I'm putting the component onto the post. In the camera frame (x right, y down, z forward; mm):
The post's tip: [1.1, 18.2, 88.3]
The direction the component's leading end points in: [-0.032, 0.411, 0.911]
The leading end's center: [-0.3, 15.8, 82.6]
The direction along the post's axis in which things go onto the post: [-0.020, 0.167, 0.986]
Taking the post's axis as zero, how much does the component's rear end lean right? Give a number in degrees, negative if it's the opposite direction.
+1

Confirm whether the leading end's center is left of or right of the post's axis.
Left

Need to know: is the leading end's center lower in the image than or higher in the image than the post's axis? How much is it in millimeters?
Higher, 1.5 mm

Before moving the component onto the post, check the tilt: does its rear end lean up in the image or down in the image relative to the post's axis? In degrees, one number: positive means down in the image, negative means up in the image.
-15
